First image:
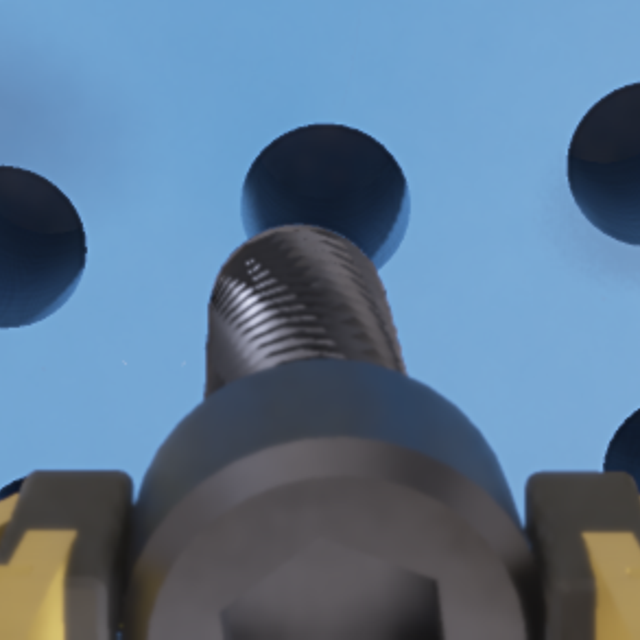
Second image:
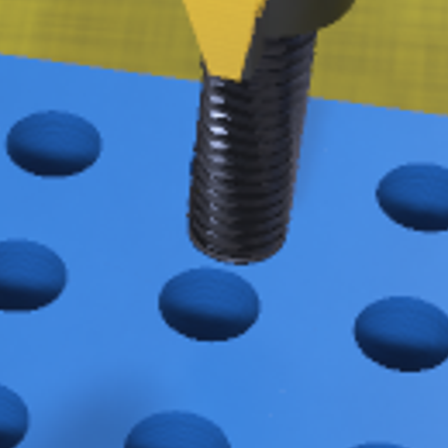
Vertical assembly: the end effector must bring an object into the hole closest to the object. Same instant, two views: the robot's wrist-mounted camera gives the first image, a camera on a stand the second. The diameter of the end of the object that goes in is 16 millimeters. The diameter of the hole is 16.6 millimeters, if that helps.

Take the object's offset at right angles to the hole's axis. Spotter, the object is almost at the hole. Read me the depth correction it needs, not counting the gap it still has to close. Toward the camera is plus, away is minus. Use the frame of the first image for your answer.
+4 mm
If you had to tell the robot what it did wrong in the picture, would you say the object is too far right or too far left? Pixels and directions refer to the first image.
I'd say it's too far left.
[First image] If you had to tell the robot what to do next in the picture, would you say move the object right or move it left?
I'd say move it right.
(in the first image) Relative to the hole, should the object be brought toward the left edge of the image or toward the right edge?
It should be brought toward the right edge.
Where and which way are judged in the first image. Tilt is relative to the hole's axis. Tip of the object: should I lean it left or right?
Right.
